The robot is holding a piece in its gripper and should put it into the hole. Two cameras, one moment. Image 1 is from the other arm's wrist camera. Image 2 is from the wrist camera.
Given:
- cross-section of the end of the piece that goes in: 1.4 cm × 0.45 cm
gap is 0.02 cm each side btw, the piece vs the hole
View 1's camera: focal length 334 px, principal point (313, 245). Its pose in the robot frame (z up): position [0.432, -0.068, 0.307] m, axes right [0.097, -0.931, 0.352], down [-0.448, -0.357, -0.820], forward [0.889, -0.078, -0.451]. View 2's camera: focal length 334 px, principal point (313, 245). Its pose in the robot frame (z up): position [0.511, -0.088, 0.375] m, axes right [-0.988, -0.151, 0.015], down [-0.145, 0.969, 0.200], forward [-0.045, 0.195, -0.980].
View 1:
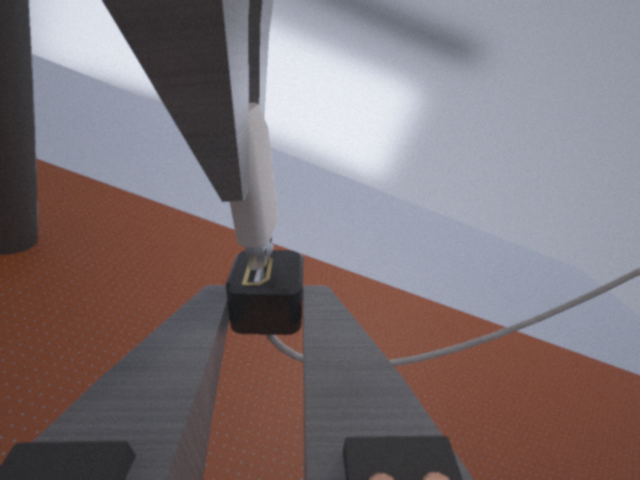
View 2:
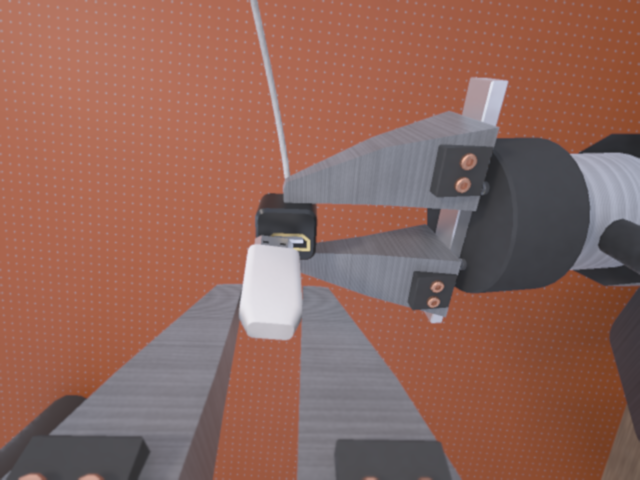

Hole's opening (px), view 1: (259, 268)
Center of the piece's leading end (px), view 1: (262, 256)
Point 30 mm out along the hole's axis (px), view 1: (253, 168)
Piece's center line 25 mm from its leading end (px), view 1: (251, 180)
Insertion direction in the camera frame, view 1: [-0.04, 0.87, 0.49]
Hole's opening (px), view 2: (288, 242)
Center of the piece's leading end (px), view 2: (274, 241)
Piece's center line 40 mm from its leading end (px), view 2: (270, 322)
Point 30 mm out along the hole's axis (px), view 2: (282, 291)
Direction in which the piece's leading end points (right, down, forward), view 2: [-0.07, -0.56, 0.82]
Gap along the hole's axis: 0.8 mm
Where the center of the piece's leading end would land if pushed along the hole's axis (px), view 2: (274, 240)
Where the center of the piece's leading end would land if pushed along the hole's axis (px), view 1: (262, 259)

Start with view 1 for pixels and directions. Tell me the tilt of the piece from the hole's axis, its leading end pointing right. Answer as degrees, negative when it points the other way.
5

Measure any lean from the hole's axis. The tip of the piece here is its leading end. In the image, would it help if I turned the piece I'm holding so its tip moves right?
No

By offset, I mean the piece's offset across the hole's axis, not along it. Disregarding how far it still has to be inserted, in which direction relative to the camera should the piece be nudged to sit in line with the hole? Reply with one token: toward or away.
toward

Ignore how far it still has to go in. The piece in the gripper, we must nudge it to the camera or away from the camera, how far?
To the camera, 5.1 mm.

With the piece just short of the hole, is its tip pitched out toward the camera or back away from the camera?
Back away from the camera

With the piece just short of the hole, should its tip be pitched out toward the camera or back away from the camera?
Out toward the camera

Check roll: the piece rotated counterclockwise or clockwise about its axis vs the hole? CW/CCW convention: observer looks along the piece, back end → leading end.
Clockwise

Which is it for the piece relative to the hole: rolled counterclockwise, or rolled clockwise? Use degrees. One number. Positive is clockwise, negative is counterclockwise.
9
